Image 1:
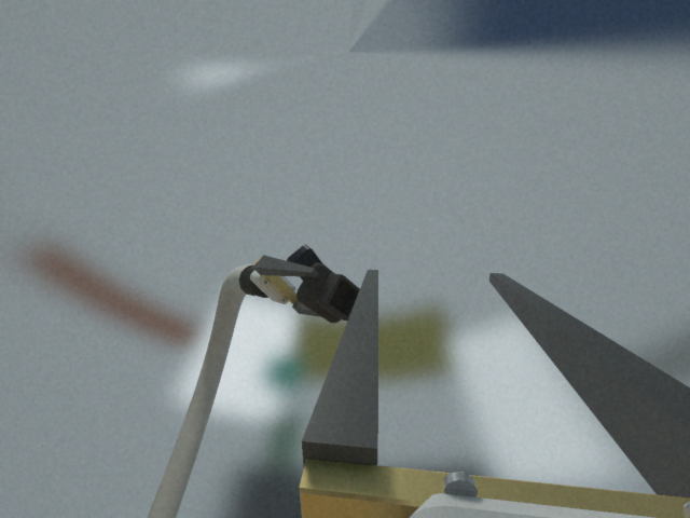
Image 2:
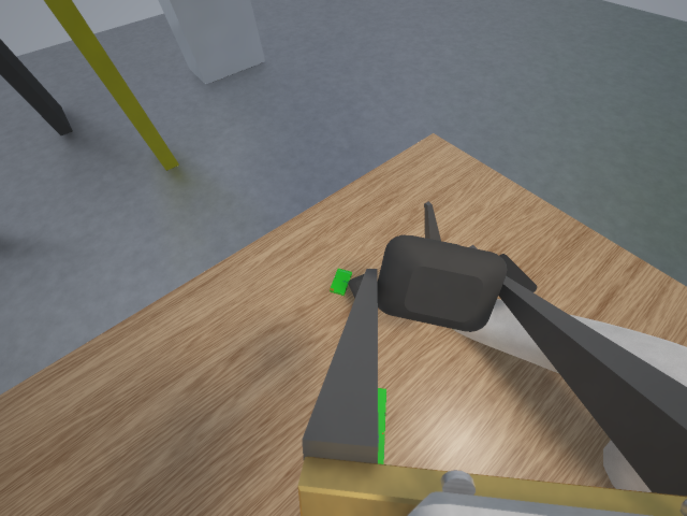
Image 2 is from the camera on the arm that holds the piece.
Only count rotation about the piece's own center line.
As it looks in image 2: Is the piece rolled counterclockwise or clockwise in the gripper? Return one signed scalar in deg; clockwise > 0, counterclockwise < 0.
+11
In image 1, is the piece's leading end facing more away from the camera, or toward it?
Toward
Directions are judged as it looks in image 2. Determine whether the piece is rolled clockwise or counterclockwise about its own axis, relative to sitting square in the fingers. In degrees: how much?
Clockwise, 11°
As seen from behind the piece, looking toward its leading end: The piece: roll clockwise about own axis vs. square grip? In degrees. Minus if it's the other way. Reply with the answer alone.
+11
